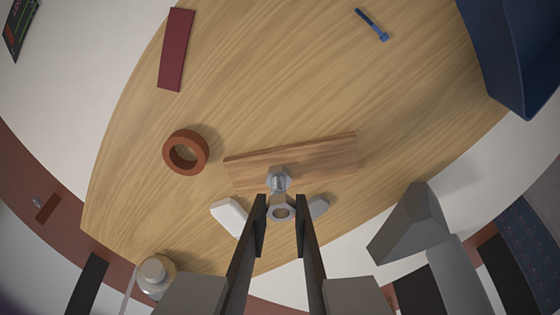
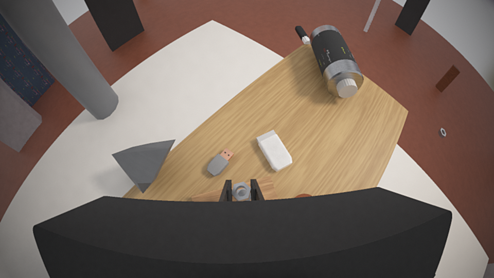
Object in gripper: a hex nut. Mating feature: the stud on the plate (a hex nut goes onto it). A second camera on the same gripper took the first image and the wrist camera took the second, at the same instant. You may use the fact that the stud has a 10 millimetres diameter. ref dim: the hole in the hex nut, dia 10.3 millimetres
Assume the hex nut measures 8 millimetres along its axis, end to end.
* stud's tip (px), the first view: (278, 195)
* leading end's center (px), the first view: (280, 202)
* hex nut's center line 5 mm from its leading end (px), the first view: (280, 208)
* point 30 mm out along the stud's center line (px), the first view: (278, 234)
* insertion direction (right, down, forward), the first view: [0.00, -0.57, 0.82]
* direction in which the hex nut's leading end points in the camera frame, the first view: [-0.04, -0.59, 0.81]
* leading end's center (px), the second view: (241, 192)
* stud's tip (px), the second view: (243, 193)
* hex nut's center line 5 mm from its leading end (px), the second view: (241, 191)
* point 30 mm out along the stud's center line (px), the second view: (242, 187)
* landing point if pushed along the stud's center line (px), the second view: (241, 194)
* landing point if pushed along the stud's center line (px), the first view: (280, 195)

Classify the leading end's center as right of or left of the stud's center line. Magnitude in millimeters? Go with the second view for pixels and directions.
left, 1 mm

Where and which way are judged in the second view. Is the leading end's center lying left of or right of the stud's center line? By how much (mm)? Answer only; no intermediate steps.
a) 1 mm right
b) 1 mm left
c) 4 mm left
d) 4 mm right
b

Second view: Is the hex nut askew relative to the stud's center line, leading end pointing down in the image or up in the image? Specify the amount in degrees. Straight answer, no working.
down, 1°
